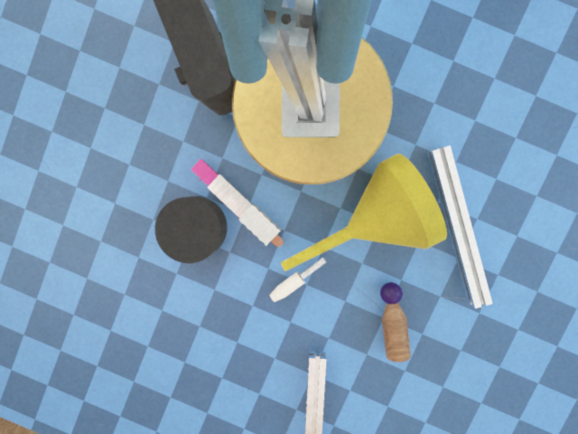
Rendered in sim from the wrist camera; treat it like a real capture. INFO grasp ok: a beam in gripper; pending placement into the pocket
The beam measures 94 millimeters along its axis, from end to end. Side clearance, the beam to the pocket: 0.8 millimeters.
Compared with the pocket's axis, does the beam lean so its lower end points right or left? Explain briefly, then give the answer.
Lower end at (312, 108)
50 mm back along its center line: (303, 78)
If it were straight, that would be at (315, 78)
The difference has a component of 11.2 px left
At about 3.14 px/mm, that's 11.2 / 3.14 = 3.6 mm
Its back end leans asin(3.6 / 50) = 4° that way, so its lower end points right
Final answer: right

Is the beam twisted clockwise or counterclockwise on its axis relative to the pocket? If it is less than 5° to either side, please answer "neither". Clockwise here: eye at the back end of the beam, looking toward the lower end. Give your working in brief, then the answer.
Across its lower end, its midline runs from (302, 107) to (323, 110)
Matched to the pocket, that would run from (301, 109) to (324, 108)
So it's rolled about 10° clockwise
Final answer: clockwise

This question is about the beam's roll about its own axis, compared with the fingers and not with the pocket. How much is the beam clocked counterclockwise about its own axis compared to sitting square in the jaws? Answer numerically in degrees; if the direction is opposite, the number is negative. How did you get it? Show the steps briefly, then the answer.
Across its lower end, its midline runs from (302, 107) to (323, 110)
Square in the fingers, that would run from (301, 109) to (324, 108)
So it's rolled about 10° clockwise
Final answer: -10

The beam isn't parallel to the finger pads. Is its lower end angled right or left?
right

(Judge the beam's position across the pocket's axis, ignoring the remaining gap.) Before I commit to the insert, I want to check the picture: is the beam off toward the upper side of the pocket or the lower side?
It's off toward the lower side in the picture.

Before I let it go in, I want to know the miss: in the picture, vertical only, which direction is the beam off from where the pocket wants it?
Down
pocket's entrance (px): (310, 107)
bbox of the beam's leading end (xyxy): [300, 96, 325, 121]
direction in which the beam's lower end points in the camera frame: [0.11, -0.09, 0.99]

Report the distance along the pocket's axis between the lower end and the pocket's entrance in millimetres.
Hard to tell when looking along the axis: roughly 0 to 15 mm. A side view would help.
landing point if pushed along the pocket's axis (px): (312, 109)
